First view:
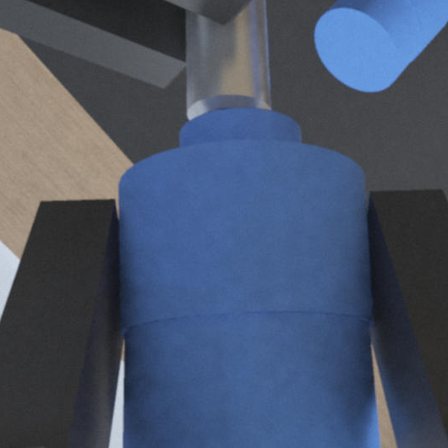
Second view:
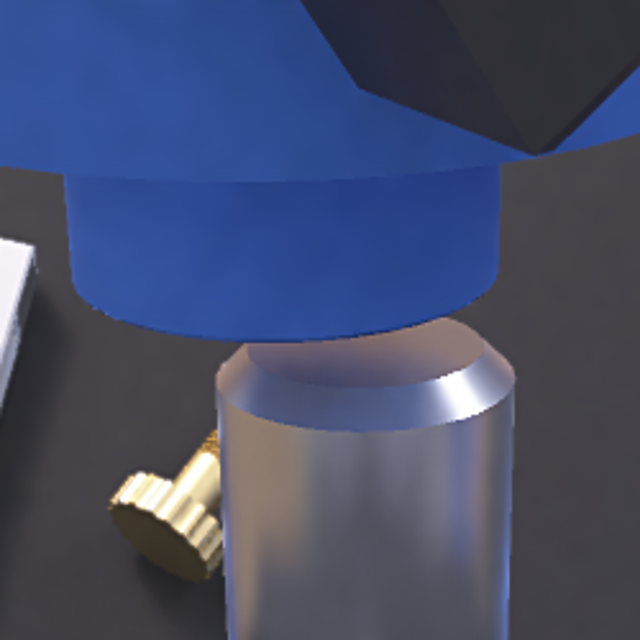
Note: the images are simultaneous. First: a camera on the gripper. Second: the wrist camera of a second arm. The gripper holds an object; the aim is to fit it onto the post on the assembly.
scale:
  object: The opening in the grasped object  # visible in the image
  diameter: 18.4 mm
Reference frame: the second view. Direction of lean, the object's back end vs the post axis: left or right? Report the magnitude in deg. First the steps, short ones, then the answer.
Leading end at [285, 273]
10 mm back along its center line: [280, 89]
If it were straight, that would be at [280, 89]
The difference has a component of 0.0 px left
At about 18.86 px/mm, that's 0.0 / 18.86 = 0.0 mm
Its back end leans asin(0.0 / 10) = 0° that way
Final answer: 0°
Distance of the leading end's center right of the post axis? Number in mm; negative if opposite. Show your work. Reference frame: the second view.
Leading end at [285, 273], post at [364, 345]
Gap along the axis ≈ 4.3 mm
Pushed straight on, it lands at [287, 347]
Its miss has a component of 77.3 px left
Scale that way ≈ 17.71 px/mm
Offset = 77.3 / 17.71 = 4.4 mm
Final answer: -4.4
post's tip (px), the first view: [229, 122]
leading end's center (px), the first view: [240, 133]
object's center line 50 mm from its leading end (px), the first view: [249, 399]
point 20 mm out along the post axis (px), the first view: [232, 217]
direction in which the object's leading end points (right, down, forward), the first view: [-0.04, -0.96, 0.29]
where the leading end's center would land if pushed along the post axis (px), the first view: [239, 113]
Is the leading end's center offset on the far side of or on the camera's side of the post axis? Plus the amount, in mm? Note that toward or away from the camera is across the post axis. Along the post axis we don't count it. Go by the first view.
camera's side, 3.9 mm
